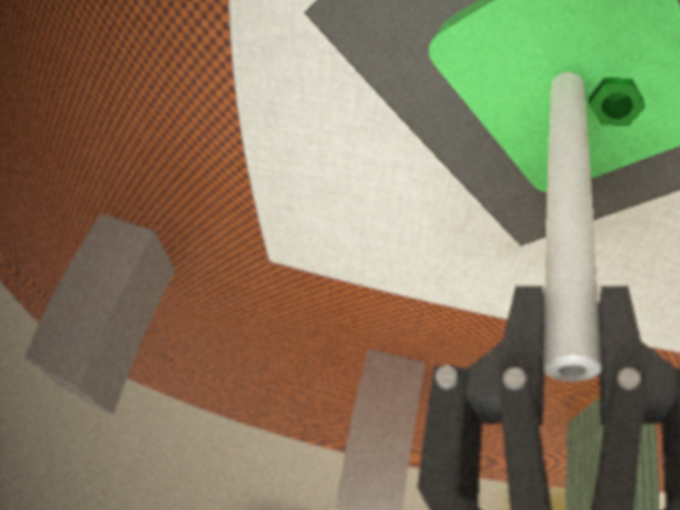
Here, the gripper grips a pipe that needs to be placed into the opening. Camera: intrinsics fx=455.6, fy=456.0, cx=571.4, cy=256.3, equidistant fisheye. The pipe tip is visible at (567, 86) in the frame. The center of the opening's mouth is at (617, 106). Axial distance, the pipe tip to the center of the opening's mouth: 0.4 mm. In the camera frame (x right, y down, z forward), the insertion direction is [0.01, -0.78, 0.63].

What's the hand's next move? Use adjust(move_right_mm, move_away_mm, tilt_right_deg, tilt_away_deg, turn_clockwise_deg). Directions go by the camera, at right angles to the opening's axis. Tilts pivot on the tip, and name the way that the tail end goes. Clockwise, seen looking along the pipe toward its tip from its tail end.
adjust(21.6, 11.6, -2, 0, 0)
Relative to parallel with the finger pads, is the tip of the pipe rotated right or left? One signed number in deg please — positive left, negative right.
1
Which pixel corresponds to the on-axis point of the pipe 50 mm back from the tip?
(568, 157)
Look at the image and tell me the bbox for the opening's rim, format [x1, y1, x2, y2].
[601, 92, 633, 119]
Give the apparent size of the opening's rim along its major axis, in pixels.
32 px
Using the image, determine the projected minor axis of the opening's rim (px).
27 px
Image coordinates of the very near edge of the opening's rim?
(617, 92)
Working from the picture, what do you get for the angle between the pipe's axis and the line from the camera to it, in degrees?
30°
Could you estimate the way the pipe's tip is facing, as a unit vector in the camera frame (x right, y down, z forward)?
[-0.02, -0.78, 0.62]
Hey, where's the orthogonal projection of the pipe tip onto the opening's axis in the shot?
(617, 106)
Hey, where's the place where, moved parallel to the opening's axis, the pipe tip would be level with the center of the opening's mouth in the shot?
(567, 86)
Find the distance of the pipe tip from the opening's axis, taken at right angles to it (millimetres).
25 mm
